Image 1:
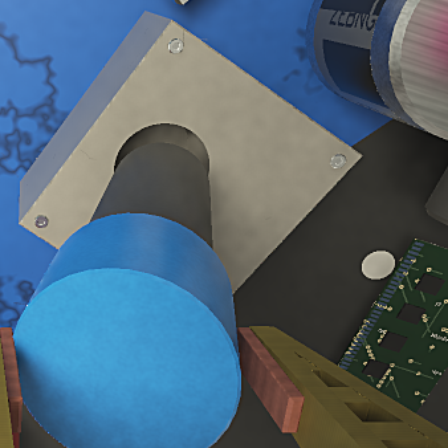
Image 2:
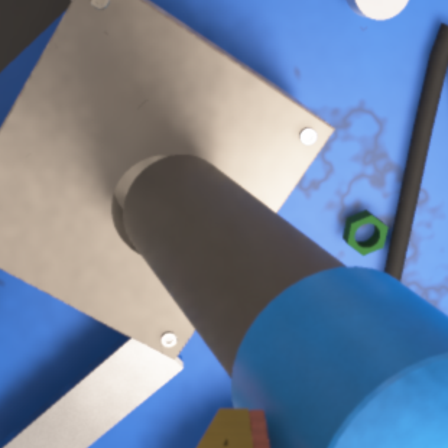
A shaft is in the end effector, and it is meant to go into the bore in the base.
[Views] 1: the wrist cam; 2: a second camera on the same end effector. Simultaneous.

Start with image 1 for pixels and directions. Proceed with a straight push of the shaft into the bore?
Not yet. Tilt the shaft's rear end 14 deg right, pivoting on its leading end. Shift the shaft 1.8 mm right and 3.2 mm toward the top of the picture. Then guide it straight in.
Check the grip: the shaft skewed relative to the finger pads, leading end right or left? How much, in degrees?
Right, 20 deg
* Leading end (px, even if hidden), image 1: (160, 187)
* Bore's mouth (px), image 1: (161, 169)
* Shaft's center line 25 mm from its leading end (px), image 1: (154, 210)
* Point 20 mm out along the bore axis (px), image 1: (174, 188)
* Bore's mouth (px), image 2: (167, 209)
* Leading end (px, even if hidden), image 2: (175, 207)
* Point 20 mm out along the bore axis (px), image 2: (171, 233)
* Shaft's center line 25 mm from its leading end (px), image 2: (208, 241)
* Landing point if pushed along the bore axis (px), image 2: (173, 197)
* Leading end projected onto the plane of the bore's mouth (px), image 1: (154, 178)
